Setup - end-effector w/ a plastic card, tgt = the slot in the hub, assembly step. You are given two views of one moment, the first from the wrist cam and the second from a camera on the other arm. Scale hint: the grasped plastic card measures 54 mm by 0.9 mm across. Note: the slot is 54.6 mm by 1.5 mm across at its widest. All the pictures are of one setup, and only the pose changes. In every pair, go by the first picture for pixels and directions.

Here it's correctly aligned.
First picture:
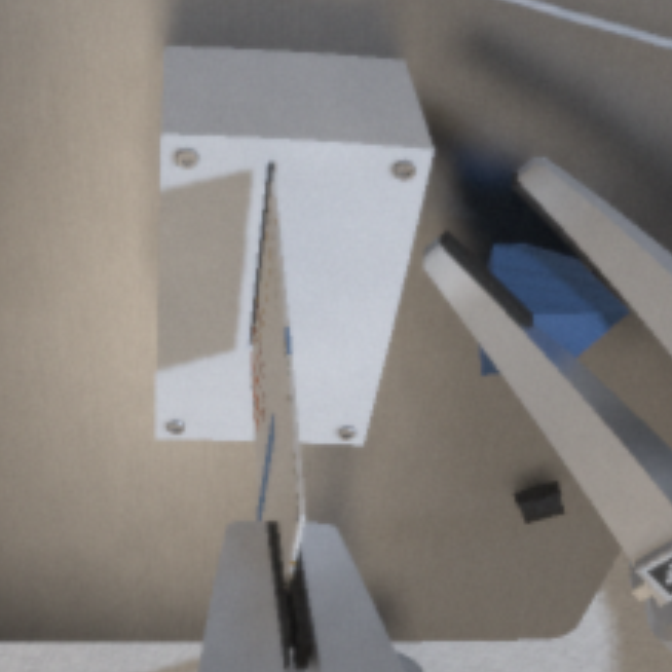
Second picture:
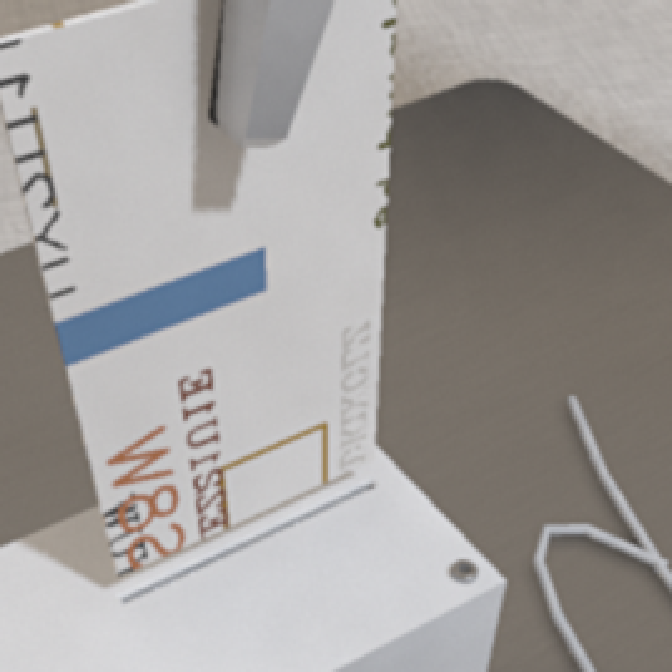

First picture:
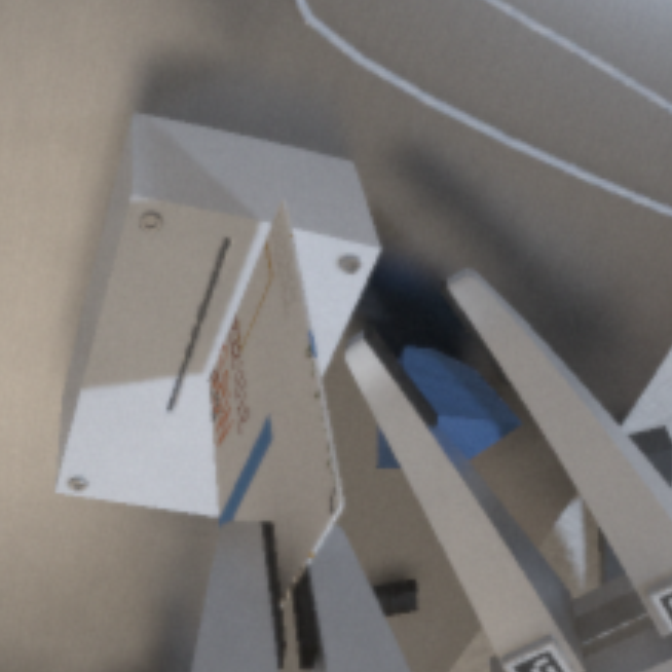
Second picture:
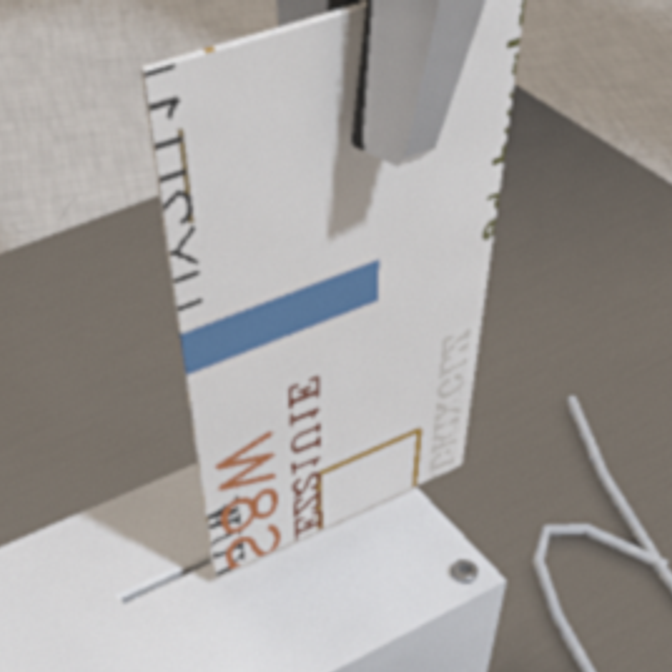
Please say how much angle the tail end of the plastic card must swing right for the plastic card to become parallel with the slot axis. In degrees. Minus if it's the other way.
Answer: 0

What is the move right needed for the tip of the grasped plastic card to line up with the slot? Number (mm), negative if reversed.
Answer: -12.0

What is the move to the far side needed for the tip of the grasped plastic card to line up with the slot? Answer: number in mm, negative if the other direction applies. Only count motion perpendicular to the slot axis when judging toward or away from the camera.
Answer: 12.2

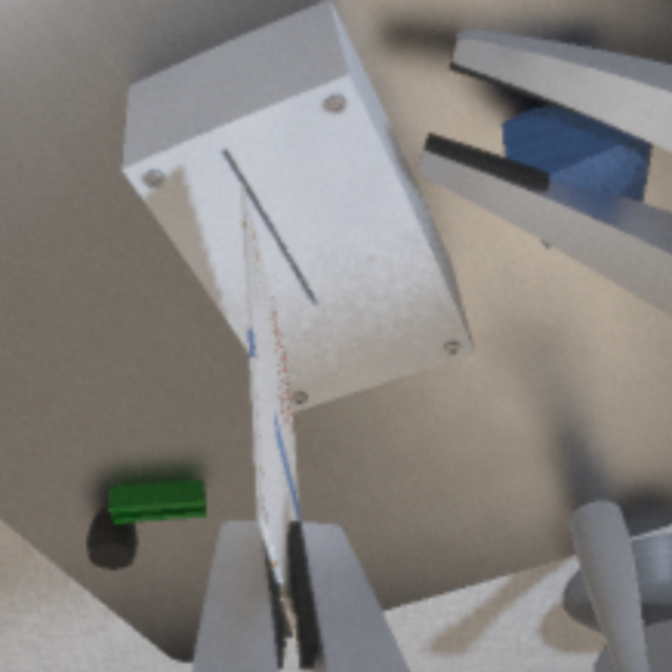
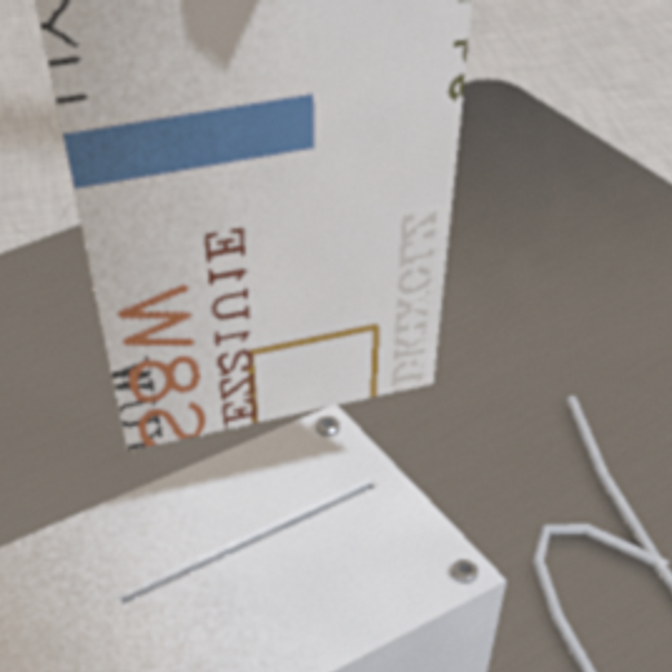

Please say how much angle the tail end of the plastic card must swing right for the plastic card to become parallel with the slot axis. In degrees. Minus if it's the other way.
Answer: 0

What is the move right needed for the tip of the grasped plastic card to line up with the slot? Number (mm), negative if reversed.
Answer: 2.6

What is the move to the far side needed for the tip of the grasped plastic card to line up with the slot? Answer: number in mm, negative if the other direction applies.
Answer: 7.4

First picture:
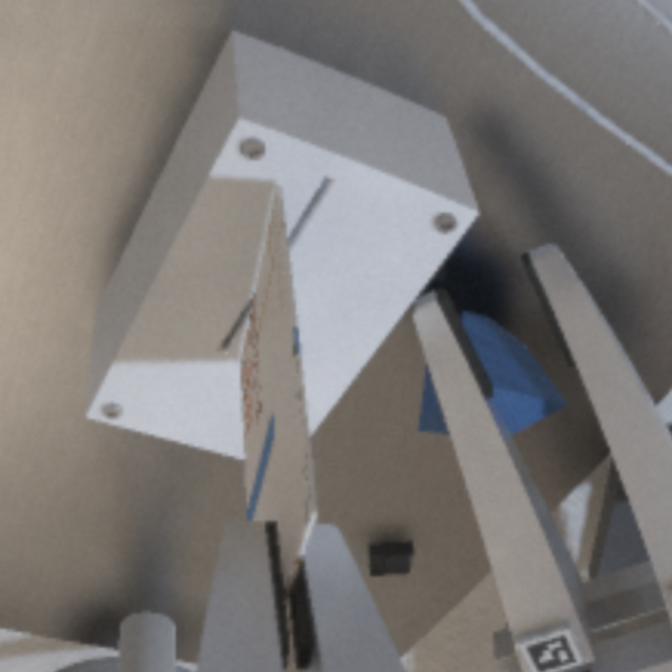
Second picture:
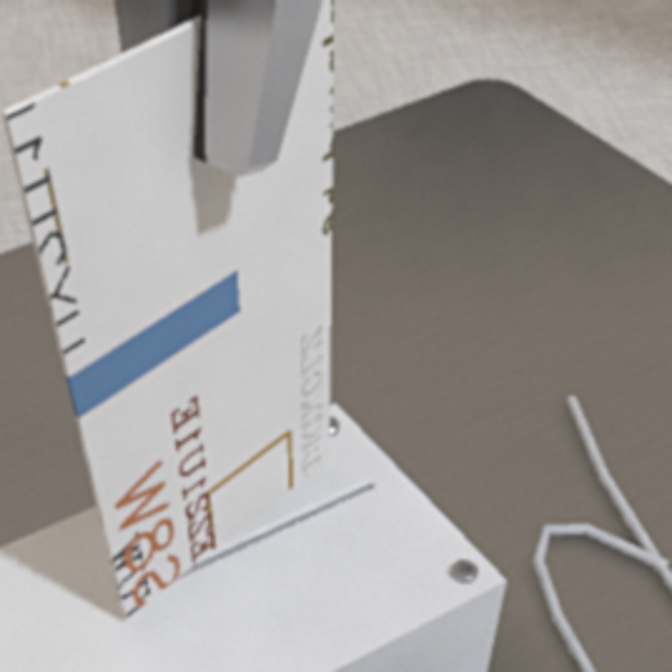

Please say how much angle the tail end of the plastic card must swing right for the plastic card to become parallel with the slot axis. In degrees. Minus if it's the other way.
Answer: 0

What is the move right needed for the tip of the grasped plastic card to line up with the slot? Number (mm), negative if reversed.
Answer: 3.2

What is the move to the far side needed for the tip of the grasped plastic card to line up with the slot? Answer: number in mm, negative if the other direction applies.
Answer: -1.9
